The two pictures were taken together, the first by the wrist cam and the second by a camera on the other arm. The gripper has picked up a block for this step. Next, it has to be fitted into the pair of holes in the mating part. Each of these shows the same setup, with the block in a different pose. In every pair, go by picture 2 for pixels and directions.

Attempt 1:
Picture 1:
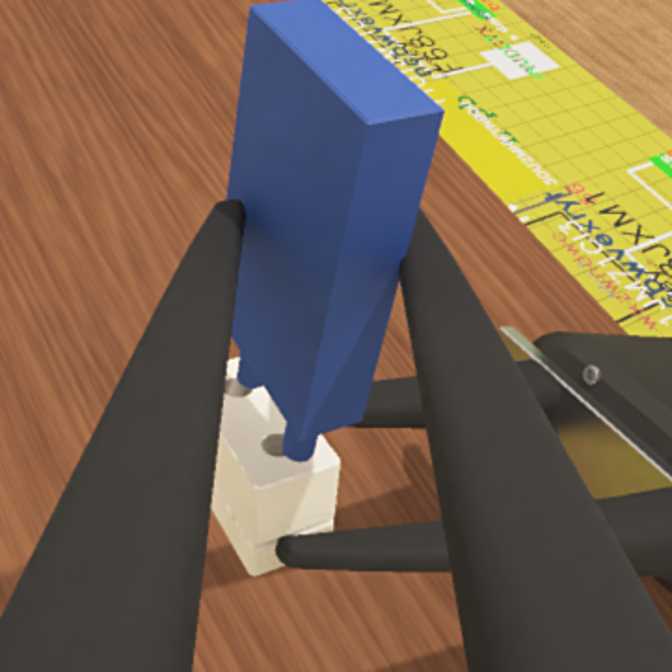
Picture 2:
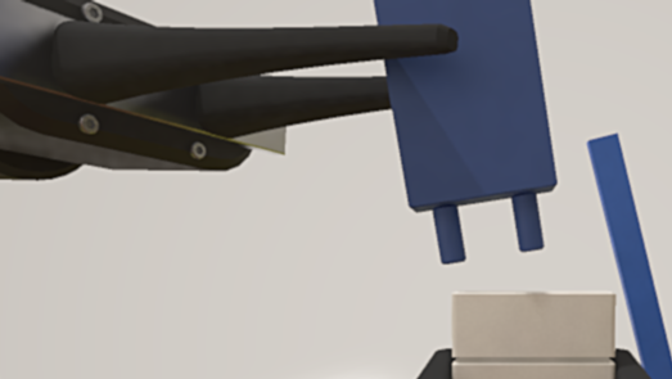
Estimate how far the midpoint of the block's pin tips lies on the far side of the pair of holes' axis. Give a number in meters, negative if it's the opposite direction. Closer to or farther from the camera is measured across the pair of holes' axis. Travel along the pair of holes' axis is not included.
+0.0014

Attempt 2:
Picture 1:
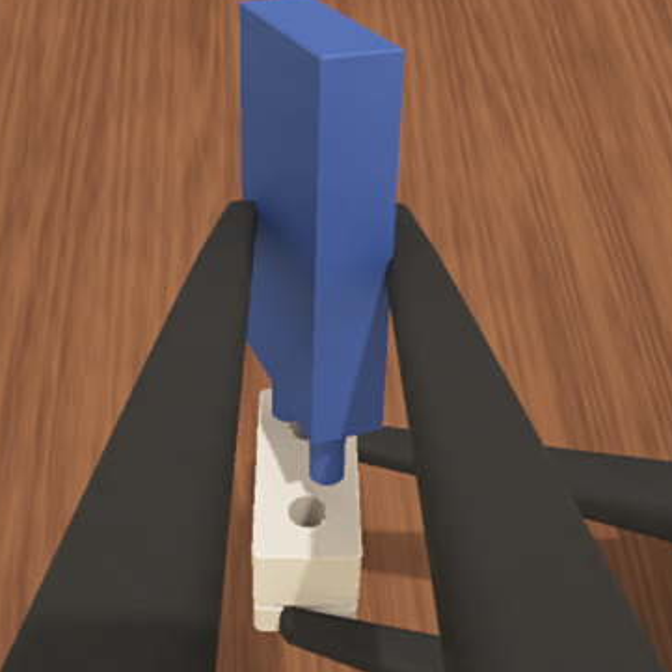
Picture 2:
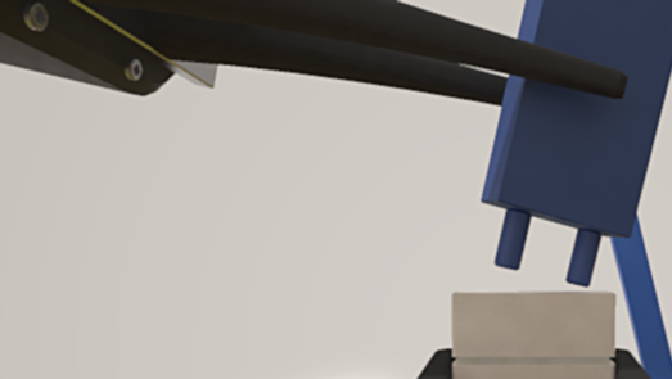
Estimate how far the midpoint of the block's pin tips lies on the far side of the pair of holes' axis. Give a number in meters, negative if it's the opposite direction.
+0.0002
